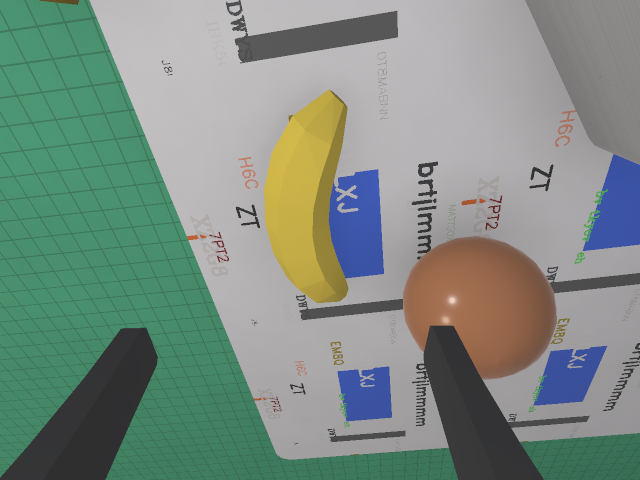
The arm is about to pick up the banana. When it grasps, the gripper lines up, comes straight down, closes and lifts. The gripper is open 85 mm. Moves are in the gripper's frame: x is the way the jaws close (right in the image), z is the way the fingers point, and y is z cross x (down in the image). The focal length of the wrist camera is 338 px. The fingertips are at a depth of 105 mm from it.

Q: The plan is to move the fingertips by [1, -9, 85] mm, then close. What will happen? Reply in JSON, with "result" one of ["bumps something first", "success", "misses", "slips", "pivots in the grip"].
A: {"result": "success"}
